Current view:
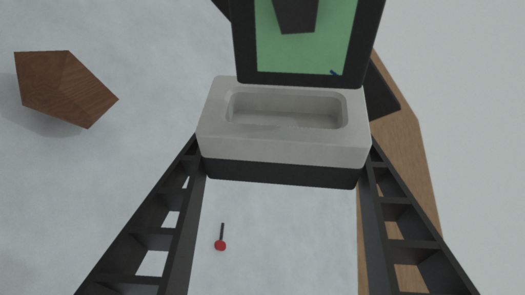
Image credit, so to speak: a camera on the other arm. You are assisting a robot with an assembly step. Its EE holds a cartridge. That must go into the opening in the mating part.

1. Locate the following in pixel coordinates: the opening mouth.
(284, 106)
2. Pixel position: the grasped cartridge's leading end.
(298, 74)
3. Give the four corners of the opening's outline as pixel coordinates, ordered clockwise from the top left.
(231, 88), (341, 94), (344, 126), (222, 119)
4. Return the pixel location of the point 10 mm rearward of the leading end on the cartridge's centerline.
(301, 43)
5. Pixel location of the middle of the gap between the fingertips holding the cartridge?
(299, 12)
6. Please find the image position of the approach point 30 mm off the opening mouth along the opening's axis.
(287, 15)
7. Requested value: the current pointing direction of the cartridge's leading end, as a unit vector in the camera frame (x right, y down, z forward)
[0.02, 0.65, 0.76]
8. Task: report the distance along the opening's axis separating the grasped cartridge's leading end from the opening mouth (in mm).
12.7 mm
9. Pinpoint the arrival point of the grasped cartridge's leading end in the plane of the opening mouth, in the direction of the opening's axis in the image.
(296, 106)
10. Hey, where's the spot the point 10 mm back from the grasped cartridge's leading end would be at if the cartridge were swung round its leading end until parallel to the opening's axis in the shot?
(301, 43)
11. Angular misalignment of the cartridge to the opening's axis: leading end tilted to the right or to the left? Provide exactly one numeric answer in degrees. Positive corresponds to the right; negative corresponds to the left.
0
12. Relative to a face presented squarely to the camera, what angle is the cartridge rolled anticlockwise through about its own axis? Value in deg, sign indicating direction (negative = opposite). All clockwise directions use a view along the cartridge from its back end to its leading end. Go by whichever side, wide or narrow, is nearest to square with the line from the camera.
1
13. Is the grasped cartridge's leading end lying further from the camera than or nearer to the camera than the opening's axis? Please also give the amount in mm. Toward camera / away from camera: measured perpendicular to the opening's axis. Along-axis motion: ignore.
0.0 mm
